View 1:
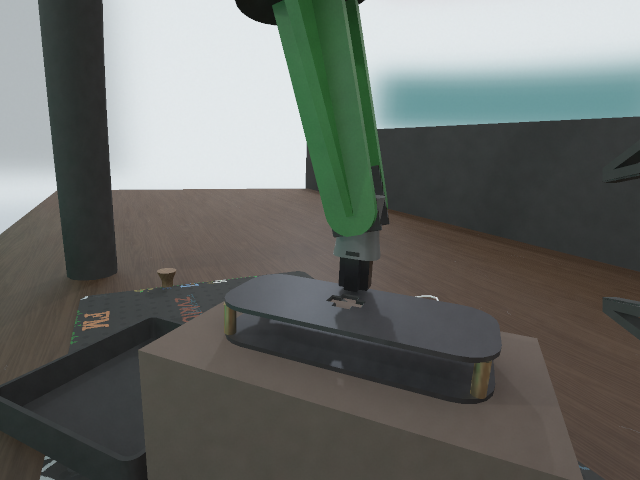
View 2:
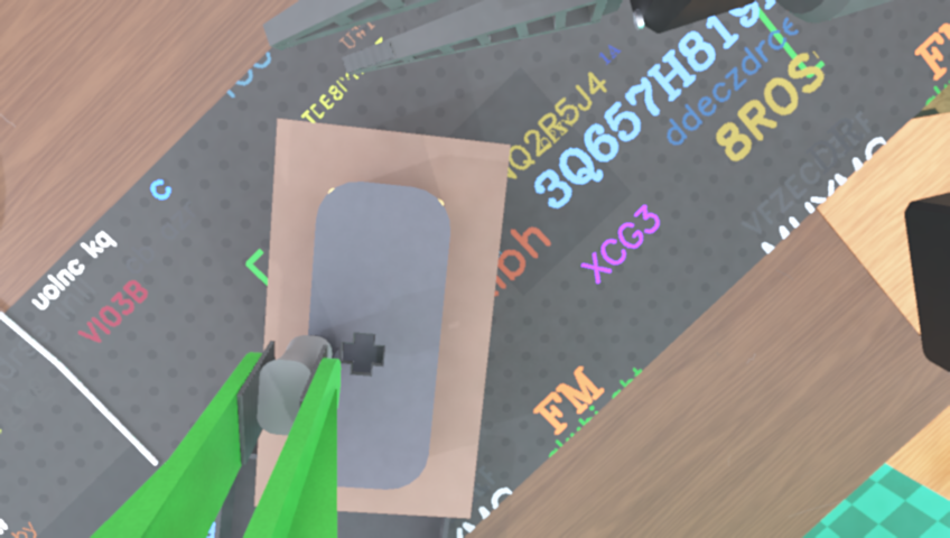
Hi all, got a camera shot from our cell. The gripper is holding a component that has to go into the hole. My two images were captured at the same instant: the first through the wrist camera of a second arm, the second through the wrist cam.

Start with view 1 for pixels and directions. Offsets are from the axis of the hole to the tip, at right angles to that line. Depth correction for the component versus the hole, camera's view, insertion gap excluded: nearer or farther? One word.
nearer
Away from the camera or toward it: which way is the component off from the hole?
away
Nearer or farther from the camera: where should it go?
nearer
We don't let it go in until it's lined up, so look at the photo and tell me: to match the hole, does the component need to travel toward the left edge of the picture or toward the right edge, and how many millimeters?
Toward the left edge, 3.3 mm
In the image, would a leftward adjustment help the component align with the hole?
Yes
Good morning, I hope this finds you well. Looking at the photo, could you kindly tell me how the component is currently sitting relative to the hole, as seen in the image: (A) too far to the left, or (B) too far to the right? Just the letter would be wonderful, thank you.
B
